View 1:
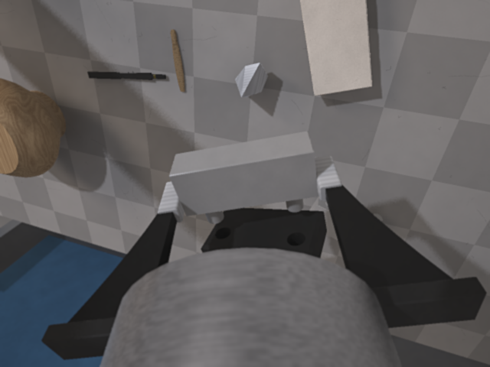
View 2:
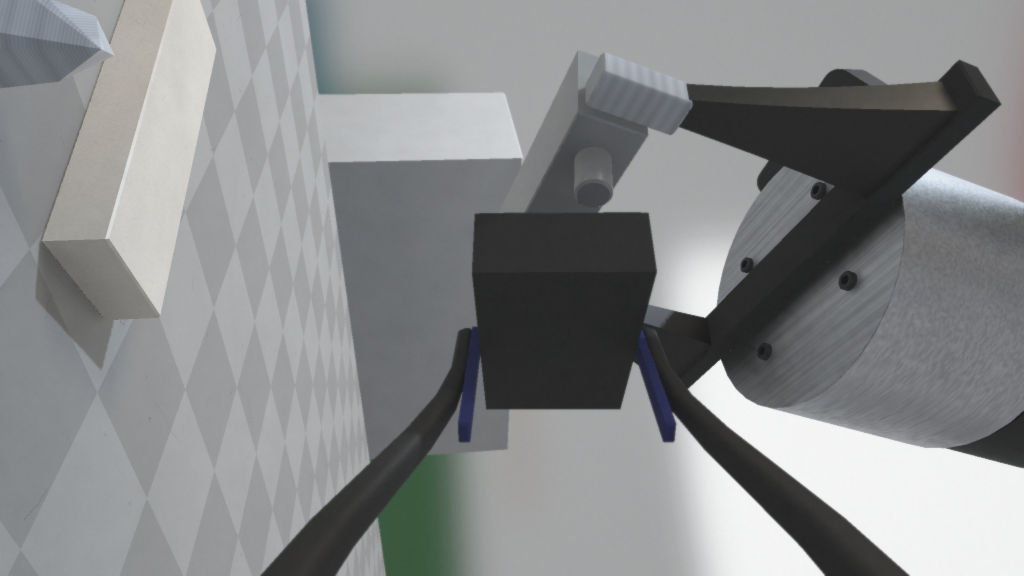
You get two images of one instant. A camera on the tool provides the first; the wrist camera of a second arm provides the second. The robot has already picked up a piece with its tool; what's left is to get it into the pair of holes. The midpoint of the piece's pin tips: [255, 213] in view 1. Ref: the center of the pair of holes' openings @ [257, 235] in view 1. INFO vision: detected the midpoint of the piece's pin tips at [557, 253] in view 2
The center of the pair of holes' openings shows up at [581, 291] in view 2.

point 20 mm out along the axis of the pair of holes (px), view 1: [247, 206]
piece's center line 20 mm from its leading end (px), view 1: [247, 182]
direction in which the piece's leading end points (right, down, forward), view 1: [0.20, 0.77, 0.61]
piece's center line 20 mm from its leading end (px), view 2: [559, 196]
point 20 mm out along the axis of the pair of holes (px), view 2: [577, 225]
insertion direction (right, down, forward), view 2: [-0.01, 0.82, -0.57]
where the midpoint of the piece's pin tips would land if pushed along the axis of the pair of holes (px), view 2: [559, 290]
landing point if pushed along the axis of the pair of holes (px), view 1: [260, 228]

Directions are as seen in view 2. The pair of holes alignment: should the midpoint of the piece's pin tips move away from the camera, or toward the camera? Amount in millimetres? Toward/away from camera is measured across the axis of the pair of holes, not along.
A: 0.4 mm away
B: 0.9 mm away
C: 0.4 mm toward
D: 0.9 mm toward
B

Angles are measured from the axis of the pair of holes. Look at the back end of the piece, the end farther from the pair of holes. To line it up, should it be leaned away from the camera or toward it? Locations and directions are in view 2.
Toward it

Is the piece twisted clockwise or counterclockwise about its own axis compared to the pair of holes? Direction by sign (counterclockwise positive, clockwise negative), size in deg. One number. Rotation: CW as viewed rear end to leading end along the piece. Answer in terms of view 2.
20

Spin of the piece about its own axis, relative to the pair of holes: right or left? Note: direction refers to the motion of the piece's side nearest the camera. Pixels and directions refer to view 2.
right

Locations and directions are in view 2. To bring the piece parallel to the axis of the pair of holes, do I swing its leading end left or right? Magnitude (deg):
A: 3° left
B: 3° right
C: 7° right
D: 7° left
B

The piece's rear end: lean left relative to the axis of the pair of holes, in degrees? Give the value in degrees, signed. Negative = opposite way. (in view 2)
-3

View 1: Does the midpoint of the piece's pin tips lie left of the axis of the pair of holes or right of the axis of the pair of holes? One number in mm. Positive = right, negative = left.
2.3

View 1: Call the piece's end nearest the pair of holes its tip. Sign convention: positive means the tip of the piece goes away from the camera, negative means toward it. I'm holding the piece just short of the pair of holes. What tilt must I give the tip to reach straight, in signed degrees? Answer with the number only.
-5

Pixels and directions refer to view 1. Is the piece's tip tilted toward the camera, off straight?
No.
